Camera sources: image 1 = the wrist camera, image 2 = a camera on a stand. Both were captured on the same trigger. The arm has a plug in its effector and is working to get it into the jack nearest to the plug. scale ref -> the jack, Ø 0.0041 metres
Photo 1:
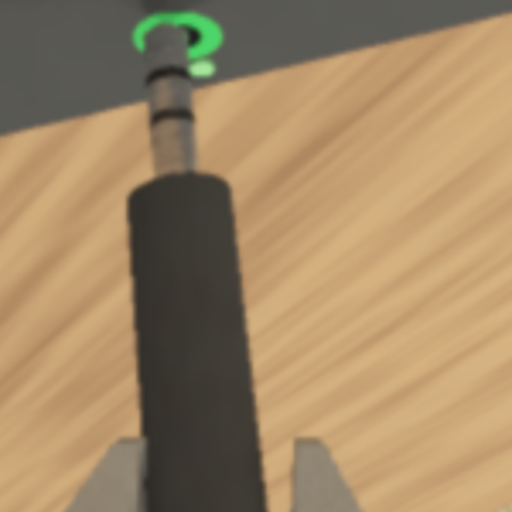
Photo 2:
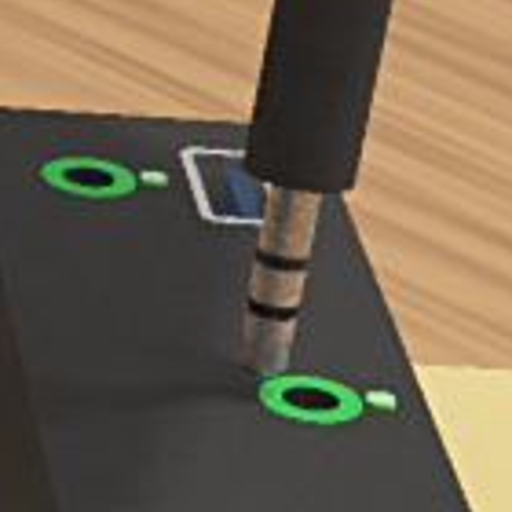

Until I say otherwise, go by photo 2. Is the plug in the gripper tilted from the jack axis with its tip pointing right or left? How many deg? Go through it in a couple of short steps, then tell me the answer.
Tip at (259, 369)
20 mm back along its center line: (315, 89)
If it were straight, that would be at (302, 97)
The difference has a component of 11.7 px right
At about 15.14 px/mm, that's 11.7 / 15.14 = 0.8 mm
Its tail end leans asin(0.8 / 20) = 2° that way, so its tip points left
So: 2° left
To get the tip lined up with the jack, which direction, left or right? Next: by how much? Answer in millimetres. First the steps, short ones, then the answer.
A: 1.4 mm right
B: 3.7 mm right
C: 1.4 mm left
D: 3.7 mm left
Tip at (259, 369), jack at (310, 399)
Gap along the axis ≈ 1.7 mm
Pushed straight in, it lands at (255, 392)
Its miss has a component of 54.9 px left
Scale that way ≈ 14.72 px/mm
Offset = 54.9 / 14.72 = 3.7 mm
So: B
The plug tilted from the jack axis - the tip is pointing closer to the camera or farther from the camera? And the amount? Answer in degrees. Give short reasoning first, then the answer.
If it were straight, the plug would be seen about 66° from end-on
It's seen about 72° from end-on
Its tail end leans 72 - 66 = 6° farther from the camera, so its tip points closer to the camera
So: 6° closer
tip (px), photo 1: (164, 30)
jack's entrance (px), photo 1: (177, 36)
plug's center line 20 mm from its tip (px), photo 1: (186, 277)
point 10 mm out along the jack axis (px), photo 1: (174, 148)
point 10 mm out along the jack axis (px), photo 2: (332, 266)
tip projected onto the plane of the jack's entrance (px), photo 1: (164, 11)
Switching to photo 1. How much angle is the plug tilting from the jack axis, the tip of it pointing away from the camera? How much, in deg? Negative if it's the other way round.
-1
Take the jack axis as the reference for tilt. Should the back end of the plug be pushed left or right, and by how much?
Left, 6°
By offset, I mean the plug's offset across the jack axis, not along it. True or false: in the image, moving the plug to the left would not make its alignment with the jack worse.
False
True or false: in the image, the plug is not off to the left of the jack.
False
